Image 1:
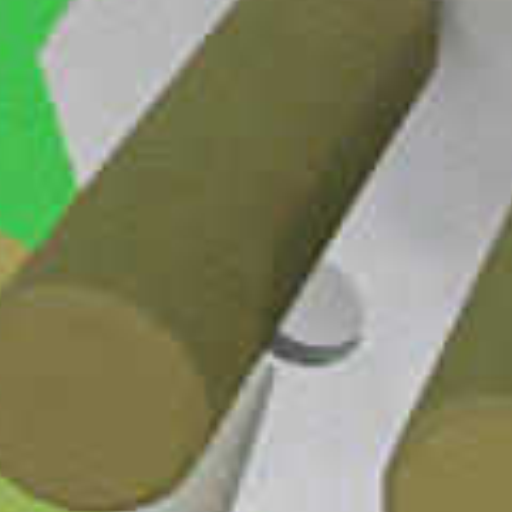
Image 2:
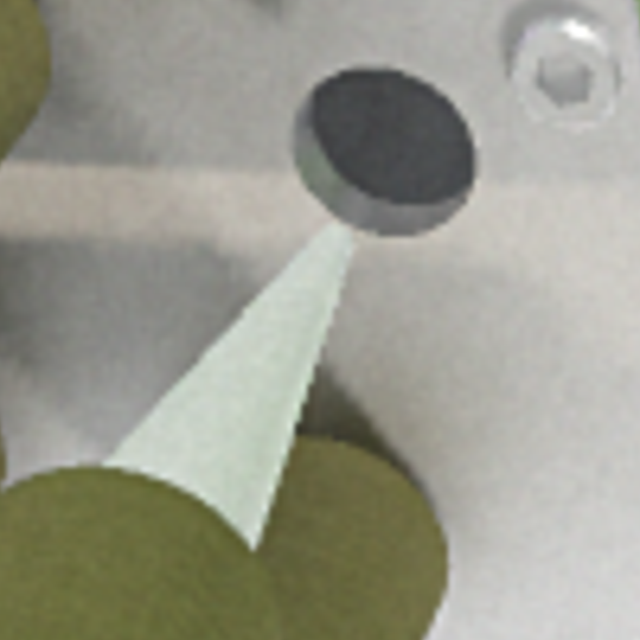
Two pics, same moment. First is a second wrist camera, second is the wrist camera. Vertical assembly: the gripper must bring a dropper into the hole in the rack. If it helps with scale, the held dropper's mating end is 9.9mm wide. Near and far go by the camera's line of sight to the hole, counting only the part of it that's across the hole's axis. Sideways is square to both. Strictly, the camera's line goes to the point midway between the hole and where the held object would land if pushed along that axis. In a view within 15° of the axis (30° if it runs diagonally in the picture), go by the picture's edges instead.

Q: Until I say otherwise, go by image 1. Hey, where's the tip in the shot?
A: (265, 370)
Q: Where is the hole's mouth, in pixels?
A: (303, 310)
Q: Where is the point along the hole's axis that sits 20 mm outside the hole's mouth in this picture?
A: (245, 409)
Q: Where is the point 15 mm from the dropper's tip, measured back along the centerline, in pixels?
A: (219, 449)
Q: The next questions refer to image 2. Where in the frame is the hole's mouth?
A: (384, 152)
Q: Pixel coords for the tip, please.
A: (335, 241)
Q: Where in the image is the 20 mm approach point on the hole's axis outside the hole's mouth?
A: (297, 300)
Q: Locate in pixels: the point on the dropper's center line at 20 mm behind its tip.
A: (241, 402)
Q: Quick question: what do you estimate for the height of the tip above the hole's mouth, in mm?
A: 12.4 mm
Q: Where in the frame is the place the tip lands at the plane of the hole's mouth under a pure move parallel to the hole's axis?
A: (388, 152)
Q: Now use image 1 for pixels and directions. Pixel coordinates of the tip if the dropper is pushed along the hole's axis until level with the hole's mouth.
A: (300, 310)
